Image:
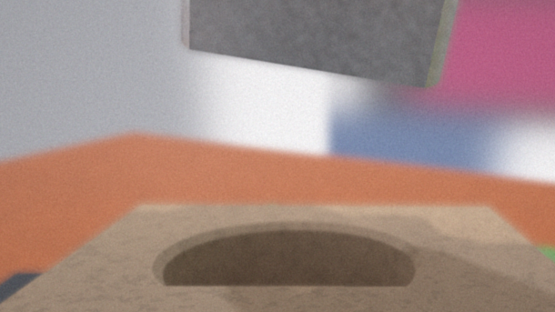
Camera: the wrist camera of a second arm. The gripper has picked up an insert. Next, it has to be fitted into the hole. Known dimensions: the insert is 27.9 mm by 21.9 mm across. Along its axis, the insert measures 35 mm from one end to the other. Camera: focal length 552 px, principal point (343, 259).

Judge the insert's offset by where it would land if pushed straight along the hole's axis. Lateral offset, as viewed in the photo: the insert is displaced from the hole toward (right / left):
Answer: Right
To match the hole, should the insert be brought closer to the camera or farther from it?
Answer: Closer
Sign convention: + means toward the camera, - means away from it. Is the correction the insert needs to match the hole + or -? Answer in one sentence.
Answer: The correction is +.
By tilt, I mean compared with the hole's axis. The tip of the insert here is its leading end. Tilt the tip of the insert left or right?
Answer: Right
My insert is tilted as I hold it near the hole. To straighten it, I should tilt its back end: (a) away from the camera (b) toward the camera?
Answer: a
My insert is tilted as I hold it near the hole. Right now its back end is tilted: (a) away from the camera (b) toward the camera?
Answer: b
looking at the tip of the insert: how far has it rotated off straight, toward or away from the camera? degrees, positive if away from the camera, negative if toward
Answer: +12°
